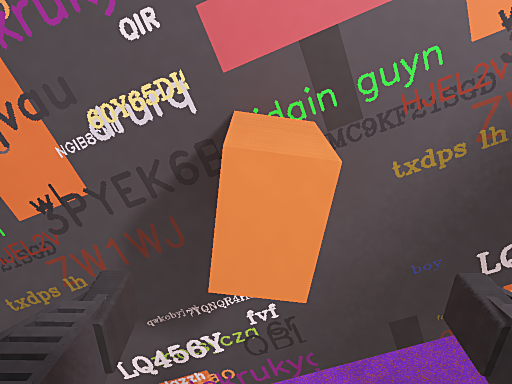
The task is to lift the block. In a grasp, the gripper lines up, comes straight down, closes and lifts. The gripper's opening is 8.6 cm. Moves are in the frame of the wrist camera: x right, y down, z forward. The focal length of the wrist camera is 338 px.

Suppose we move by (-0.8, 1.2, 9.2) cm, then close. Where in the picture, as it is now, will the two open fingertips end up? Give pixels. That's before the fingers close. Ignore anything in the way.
(180, 265) and (337, 267)

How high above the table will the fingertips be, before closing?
2.3 cm

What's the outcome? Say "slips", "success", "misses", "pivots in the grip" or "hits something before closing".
slips
